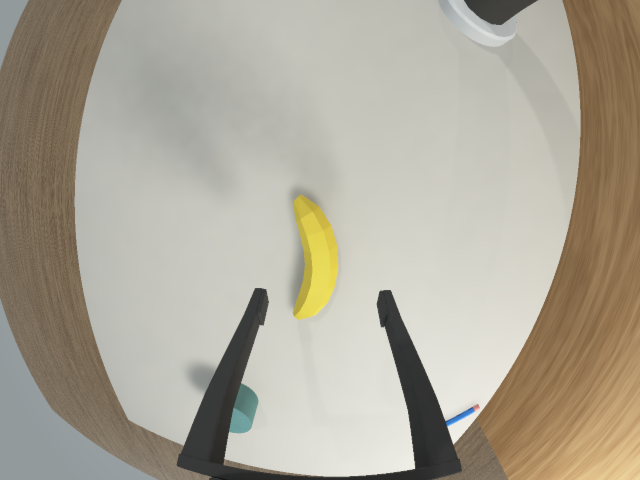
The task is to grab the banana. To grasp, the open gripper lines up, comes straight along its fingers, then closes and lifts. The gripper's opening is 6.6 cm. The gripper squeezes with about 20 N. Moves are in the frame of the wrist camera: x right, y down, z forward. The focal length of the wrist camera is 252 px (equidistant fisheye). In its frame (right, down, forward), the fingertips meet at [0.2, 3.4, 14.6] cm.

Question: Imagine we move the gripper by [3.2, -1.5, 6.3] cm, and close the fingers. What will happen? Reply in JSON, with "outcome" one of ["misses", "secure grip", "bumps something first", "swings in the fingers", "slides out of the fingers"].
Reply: {"outcome": "bumps something first"}

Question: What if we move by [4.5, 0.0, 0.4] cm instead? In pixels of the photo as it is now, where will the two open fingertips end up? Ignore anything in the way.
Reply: [343, 294] and [442, 292]

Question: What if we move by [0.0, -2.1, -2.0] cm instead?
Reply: [258, 264] and [387, 266]
